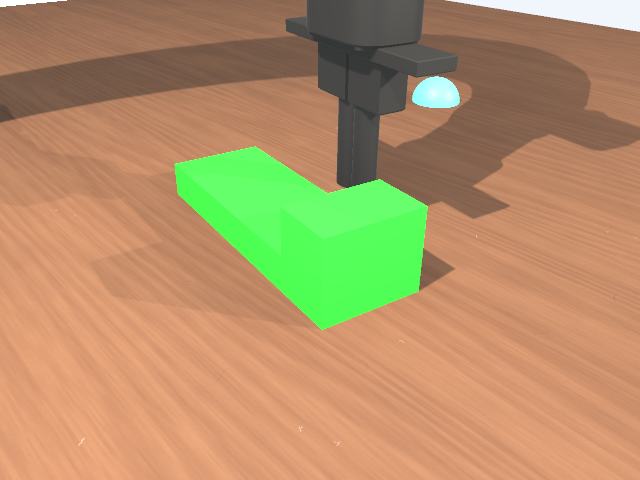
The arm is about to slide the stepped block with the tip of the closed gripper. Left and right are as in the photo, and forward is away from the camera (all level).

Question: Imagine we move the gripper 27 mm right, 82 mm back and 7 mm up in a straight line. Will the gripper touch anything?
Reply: Yes.
